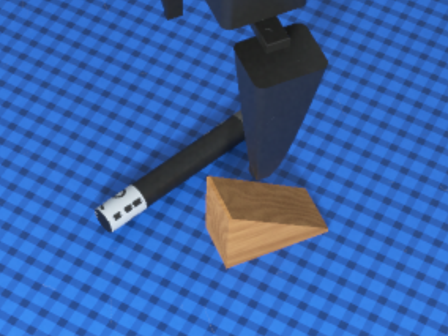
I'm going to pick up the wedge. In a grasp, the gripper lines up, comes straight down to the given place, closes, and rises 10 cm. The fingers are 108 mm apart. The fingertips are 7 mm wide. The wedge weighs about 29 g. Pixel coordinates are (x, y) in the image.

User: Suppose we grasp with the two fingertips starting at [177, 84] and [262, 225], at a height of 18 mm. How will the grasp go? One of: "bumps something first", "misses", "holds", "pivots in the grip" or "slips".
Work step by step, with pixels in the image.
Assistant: Way in: a finger hits the wedge at [257, 213].
Answer: bumps something first
